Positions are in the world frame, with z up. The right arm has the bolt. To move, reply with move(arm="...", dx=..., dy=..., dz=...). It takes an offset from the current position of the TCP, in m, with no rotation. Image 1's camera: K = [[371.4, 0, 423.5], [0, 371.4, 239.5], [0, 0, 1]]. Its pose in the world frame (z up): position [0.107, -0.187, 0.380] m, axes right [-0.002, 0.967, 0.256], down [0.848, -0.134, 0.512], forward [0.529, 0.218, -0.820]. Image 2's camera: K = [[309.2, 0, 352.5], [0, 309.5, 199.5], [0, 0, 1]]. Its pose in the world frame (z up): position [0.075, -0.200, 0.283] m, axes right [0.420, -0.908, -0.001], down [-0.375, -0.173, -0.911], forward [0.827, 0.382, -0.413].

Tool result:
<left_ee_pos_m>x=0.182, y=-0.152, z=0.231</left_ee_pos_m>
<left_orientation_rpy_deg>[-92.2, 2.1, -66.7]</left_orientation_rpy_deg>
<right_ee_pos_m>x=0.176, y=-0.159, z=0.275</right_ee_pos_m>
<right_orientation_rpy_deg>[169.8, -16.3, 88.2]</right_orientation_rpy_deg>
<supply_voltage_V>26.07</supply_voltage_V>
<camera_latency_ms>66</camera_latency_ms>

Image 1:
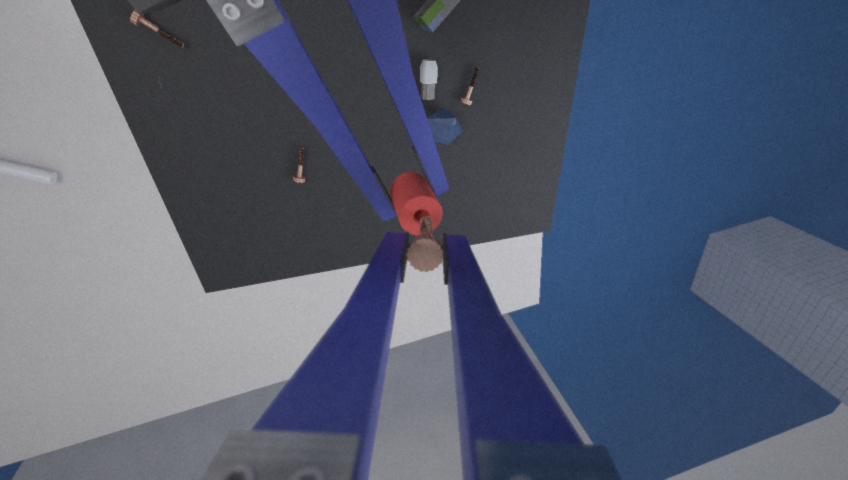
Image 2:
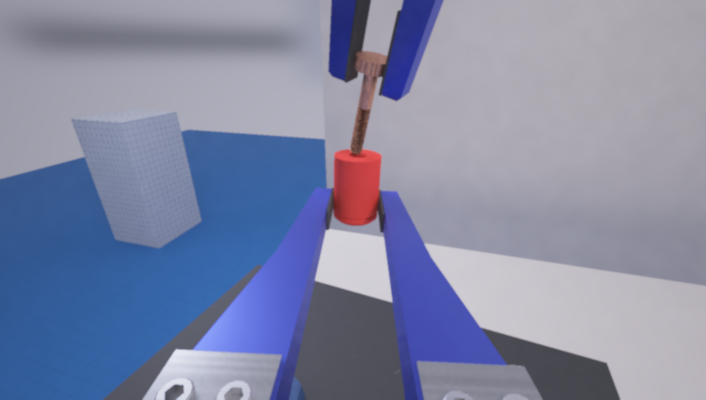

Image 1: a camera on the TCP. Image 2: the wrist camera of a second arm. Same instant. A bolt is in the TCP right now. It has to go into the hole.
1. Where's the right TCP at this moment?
x=0.176, y=-0.159, z=0.275
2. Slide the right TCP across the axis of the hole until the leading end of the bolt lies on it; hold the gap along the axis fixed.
move(arm="right", dx=-0.002, dy=-0.002, dz=0.000)
